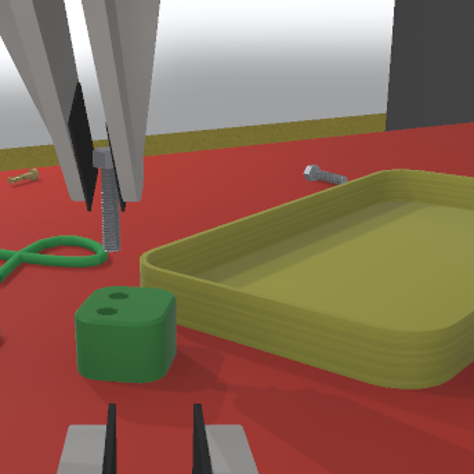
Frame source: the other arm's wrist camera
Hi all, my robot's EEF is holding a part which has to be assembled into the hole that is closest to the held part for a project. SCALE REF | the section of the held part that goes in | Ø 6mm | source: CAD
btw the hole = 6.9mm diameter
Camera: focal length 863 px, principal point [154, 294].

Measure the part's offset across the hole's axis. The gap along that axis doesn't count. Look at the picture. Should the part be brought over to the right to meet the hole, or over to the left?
left
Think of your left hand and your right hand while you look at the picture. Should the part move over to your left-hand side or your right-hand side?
It should move over to the left-hand side.
